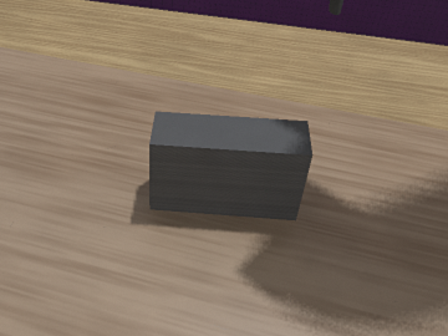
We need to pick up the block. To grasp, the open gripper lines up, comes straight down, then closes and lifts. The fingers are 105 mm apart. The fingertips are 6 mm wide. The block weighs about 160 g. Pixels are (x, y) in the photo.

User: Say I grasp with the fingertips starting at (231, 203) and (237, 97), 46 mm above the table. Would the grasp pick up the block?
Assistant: Yes
